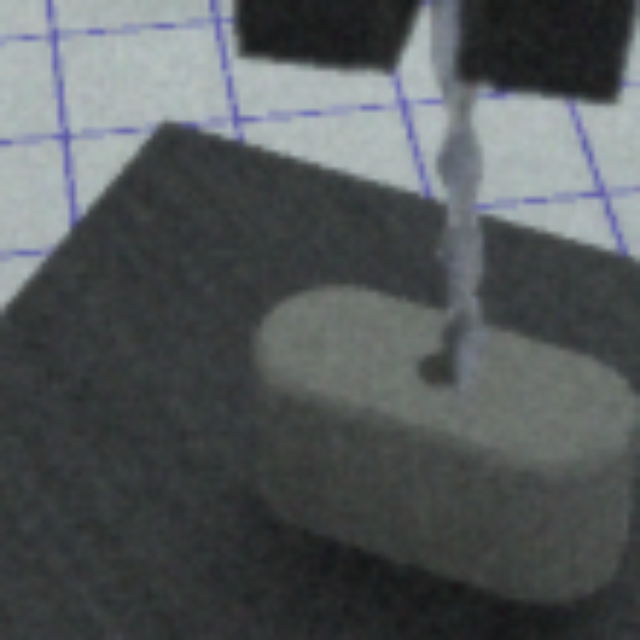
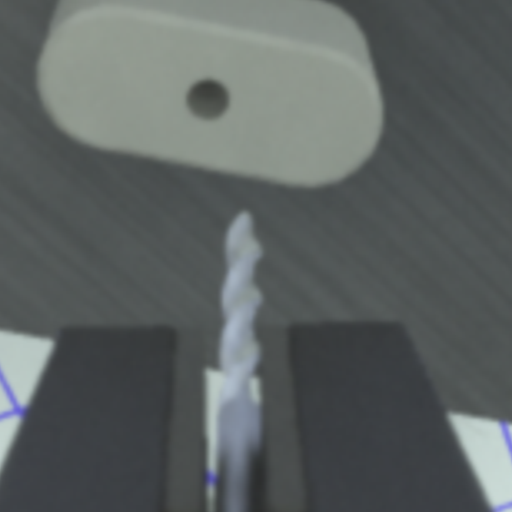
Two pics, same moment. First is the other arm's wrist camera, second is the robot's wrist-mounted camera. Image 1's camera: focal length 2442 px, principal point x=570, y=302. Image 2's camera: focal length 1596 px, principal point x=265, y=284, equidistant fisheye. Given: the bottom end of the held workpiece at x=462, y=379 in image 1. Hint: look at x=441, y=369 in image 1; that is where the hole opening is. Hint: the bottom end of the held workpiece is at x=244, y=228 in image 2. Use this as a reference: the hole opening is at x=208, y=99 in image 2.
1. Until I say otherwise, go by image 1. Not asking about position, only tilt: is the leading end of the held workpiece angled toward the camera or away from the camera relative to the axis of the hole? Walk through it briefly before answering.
If it were straight, the held workpiece would be seen about 46° from end-on
It's seen about 44° from end-on
Its rear end leans 46 - 44 = 2° toward the camera, so its leading end points away from the camera
Final answer: away
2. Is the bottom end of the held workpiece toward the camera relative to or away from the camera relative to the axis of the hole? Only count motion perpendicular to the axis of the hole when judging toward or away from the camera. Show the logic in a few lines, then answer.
Image 1: leading end at x=462, y=379, hole at x=441, y=369
Image 2: leading end at x=244, y=228, hole at x=208, y=99
Let g be the gap along the axis, d the offset away from image 1's camera, and s the offset to the right in image 1
s ≈ 1.8 mm
In image 1 it looks -0.7 mm out along the axis: 0.72 g + 0.7 d = -0.7
In image 2 it looks 12.2 mm out along the axis: 0.35 g - 0.92 d - 0.18 s = 12.2
Solving: g = 9.0 mm, d = -10.2 mm
Final answer: toward
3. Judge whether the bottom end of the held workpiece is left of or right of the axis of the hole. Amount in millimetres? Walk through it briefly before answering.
Leading end at x=462, y=379, hole at x=441, y=369
Gap along the axis ≈ 8.9 mm
Pushed straight in, it lands at x=460, y=456
Its miss has a component of 20.9 px right
Scale that way ≈ 11.93 px/mm
Offset = 20.9 / 11.93 = 1.8 mm
Final answer: right, 1.8 mm
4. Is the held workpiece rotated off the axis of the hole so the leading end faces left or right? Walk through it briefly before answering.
Leading end at x=462, y=379
30 mm back along its center line: x=457, y=87
If it were straight, that would be at x=472, y=79
The difference has a component of 15.0 px left
At about 13.99 px/mm, that's 15.0 / 13.99 = 1.1 mm
Its rear end leans asin(1.1 / 30) = 2° that way, so its leading end points right
Final answer: right
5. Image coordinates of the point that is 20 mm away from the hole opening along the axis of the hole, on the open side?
x=446, y=190
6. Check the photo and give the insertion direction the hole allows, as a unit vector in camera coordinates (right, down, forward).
[-0.05, 0.74, 0.67]
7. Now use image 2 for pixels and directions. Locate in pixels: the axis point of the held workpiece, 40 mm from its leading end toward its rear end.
x=237, y=477
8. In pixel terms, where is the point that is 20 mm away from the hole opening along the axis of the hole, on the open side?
x=207, y=180
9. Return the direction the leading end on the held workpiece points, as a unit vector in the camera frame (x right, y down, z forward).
[0.00, -0.49, 0.87]
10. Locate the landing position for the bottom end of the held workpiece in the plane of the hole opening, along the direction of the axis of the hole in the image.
x=243, y=191
